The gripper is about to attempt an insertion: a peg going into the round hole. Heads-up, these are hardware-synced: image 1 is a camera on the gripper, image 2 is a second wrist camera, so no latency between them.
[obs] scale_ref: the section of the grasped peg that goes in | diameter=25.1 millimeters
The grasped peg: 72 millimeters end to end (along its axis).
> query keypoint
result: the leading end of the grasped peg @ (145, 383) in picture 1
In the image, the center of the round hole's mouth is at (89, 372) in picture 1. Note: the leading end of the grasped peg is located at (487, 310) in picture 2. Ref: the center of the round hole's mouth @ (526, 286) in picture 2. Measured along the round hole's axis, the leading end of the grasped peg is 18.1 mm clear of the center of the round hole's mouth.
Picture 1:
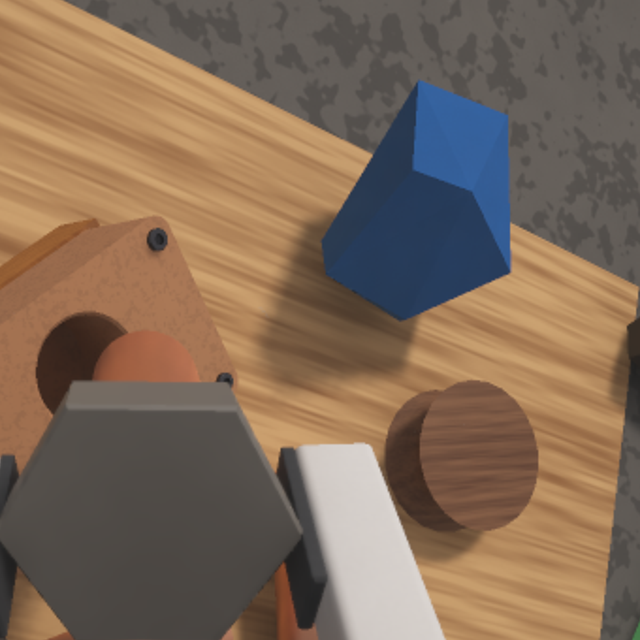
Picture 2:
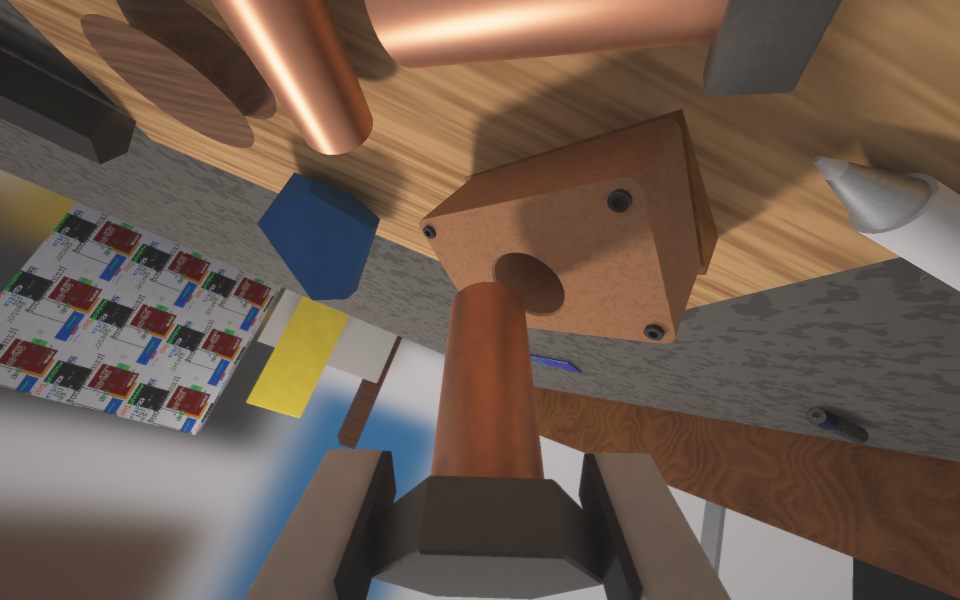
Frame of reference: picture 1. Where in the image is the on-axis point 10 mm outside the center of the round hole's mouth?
(108, 376)
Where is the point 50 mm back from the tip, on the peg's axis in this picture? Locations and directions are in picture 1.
(147, 470)
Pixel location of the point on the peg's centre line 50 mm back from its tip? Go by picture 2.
(487, 459)
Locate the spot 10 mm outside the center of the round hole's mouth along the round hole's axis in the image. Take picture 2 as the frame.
(513, 304)
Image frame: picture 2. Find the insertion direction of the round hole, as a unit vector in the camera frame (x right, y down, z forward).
[0.55, -0.65, 0.52]
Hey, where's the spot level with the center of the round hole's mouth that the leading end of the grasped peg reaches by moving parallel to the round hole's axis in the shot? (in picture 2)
(514, 277)
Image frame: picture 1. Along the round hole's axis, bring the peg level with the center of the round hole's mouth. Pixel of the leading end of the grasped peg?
(108, 376)
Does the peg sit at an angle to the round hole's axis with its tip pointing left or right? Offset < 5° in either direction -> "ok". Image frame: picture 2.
left
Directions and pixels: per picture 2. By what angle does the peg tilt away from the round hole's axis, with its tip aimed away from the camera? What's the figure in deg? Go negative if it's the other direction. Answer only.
22
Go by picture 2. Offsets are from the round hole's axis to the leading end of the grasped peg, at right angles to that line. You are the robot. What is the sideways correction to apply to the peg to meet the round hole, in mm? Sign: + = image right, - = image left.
+5.6 mm
